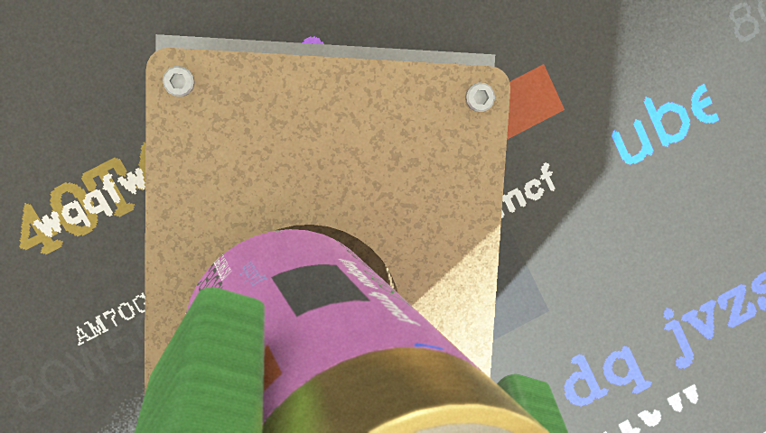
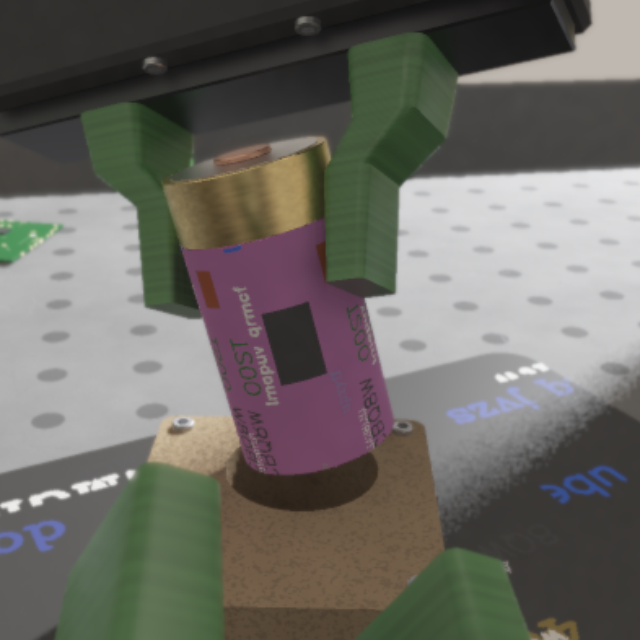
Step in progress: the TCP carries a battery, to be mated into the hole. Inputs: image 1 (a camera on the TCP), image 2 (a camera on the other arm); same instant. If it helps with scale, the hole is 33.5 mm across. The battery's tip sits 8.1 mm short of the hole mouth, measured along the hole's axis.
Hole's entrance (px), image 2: [301, 467]
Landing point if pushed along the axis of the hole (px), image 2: [319, 469]
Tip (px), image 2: [319, 437]
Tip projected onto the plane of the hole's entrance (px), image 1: [286, 311]
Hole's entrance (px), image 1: [307, 316]
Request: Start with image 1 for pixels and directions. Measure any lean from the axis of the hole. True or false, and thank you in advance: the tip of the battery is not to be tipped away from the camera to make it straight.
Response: False
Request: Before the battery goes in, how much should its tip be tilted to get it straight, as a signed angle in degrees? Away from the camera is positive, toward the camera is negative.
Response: +5°
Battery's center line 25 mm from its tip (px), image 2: [290, 330]
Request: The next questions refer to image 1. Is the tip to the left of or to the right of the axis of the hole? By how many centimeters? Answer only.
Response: 0.4 cm left
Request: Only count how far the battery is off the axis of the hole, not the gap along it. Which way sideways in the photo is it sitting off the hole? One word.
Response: left
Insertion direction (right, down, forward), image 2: [-0.01, 0.90, 0.43]
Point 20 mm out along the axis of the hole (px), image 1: [307, 352]
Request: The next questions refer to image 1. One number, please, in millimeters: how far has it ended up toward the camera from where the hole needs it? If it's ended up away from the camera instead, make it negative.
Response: +1 mm
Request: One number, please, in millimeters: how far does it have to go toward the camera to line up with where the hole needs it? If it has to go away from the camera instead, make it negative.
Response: -1 mm
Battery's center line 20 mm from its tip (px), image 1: [316, 376]
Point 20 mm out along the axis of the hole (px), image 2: [302, 386]
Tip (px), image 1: [285, 324]
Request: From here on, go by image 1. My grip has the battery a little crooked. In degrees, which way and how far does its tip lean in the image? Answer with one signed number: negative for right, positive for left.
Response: 15°
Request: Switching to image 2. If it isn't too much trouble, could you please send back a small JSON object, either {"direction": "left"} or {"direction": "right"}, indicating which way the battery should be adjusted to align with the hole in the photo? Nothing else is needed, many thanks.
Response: {"direction": "left"}
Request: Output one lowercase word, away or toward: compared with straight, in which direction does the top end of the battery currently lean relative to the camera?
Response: away
